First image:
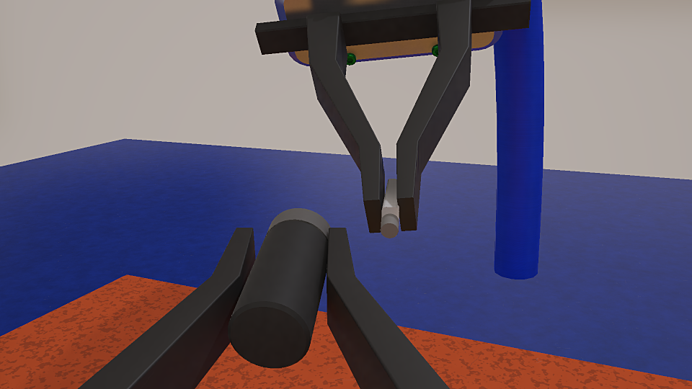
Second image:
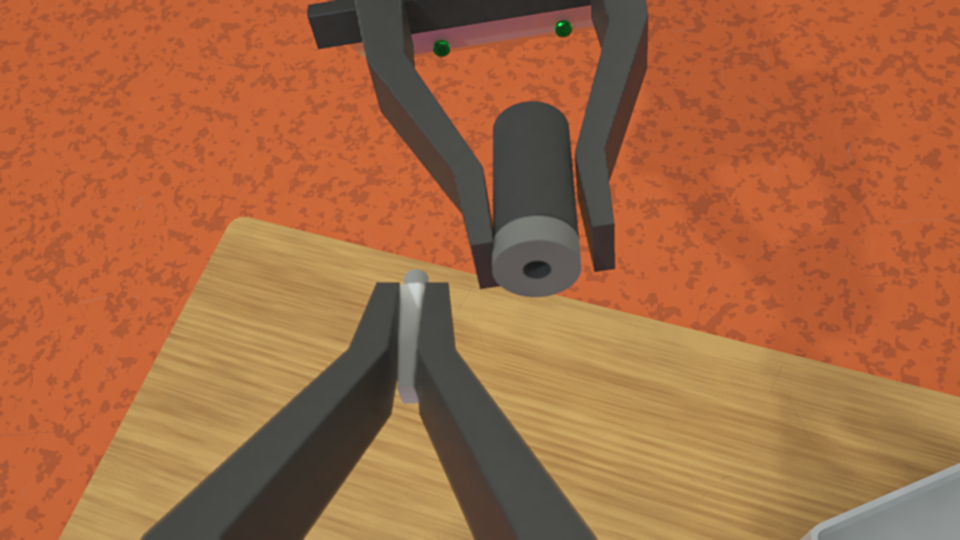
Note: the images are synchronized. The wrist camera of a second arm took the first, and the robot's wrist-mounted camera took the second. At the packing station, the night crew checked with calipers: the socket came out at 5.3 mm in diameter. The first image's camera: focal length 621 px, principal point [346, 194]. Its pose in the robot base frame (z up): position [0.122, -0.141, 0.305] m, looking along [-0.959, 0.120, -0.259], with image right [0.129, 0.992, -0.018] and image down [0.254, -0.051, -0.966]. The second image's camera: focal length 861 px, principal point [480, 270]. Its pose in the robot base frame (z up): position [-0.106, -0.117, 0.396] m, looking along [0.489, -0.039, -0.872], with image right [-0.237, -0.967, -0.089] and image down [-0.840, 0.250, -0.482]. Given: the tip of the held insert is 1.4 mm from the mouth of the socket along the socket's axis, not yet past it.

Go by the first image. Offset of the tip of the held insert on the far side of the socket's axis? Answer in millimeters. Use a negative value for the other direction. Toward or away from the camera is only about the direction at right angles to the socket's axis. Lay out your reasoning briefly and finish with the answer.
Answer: The first image: tip at [389, 230], socket at [300, 237]
The second image: tip at [416, 276], socket at [536, 269]
Let g be the gap along the axis, d the offset away from the first image's camera, and s the offset to the right in the first image
s ≈ 21.8 mm
In the first image it looks 8.3 mm out along the axis: 0.52 g - 0.84 d + 0.11 s = 8.3
In the second image it looks 0.3 mm out along the axis: 0.77 g + 0.63 d + 0.14 s = 0.3
Solving: g = 1.4 mm, d = -6.1 mm
=> -6.1
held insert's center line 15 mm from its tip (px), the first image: [391, 204]
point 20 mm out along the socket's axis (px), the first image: [312, 202]
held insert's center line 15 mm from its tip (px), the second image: [411, 342]
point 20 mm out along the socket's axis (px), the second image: [540, 358]
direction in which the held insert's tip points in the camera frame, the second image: [0.01, -0.77, 0.64]
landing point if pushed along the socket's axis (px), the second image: [417, 271]
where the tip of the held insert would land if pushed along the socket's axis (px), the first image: [389, 233]
